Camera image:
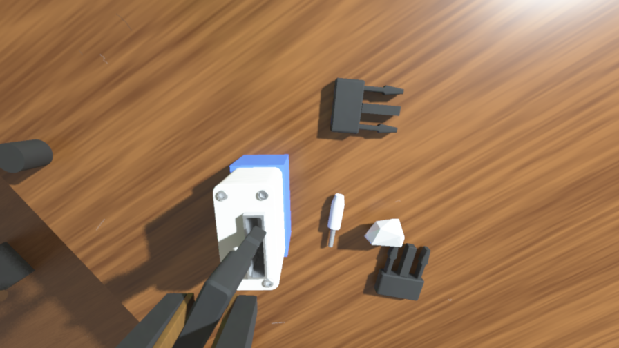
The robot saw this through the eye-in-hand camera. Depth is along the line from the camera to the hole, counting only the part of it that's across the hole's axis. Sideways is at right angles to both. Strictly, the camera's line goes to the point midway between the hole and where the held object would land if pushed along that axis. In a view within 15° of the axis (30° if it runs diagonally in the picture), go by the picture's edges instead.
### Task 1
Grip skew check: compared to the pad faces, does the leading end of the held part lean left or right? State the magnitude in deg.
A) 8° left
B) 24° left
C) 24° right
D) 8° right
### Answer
D
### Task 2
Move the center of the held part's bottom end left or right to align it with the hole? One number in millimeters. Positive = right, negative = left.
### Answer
3
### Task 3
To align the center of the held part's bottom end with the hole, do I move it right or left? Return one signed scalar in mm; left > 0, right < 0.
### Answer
-3
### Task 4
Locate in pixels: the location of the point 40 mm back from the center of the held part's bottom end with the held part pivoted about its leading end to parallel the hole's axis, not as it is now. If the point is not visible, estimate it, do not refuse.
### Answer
[224, 309]
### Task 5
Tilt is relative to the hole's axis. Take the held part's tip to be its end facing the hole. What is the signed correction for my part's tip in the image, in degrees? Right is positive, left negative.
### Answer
-7°
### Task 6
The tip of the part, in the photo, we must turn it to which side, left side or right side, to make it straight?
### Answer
left
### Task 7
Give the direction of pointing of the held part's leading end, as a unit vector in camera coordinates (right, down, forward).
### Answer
[0.14, -0.25, 0.96]
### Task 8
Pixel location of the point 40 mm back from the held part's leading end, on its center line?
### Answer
[210, 308]
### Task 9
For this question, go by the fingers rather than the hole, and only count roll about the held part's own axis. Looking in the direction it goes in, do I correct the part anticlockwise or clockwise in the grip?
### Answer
anticlockwise
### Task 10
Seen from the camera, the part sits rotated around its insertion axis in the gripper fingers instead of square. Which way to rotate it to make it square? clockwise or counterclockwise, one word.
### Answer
counterclockwise
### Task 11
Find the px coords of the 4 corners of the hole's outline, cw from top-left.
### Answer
[245, 217], [261, 217], [265, 277], [250, 277]
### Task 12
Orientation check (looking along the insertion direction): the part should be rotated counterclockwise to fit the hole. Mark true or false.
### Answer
True
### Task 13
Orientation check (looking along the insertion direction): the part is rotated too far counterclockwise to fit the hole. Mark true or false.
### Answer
False
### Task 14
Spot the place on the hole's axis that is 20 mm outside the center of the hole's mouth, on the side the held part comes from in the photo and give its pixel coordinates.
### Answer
[246, 271]
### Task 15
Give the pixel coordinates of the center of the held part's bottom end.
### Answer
[248, 251]
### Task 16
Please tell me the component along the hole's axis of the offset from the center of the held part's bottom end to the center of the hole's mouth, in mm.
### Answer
4 mm
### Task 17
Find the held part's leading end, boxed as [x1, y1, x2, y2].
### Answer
[230, 225, 267, 276]
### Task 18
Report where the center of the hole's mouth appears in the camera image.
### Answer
[255, 248]
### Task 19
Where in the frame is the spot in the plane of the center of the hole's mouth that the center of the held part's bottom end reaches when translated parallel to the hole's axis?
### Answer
[249, 248]
